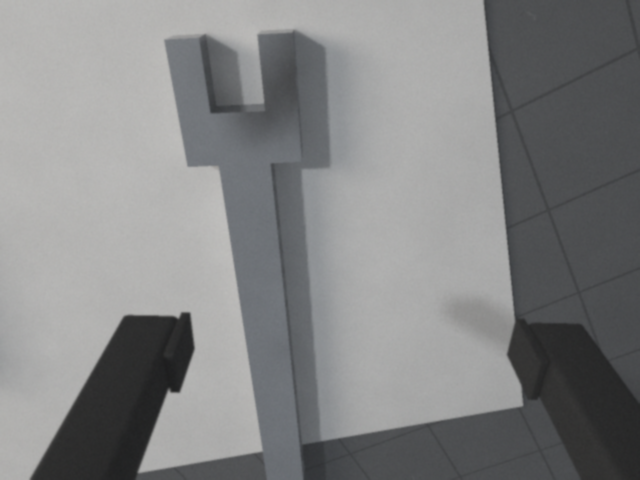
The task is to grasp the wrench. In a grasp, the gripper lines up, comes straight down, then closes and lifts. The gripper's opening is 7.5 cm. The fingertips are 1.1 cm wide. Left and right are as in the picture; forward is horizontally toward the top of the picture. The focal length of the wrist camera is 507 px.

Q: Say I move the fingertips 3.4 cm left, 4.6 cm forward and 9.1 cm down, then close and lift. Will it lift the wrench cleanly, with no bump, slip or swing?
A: No.

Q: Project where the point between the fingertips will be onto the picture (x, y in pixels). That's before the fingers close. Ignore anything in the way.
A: (247, 65)

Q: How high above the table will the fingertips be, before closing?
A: 0.7 cm
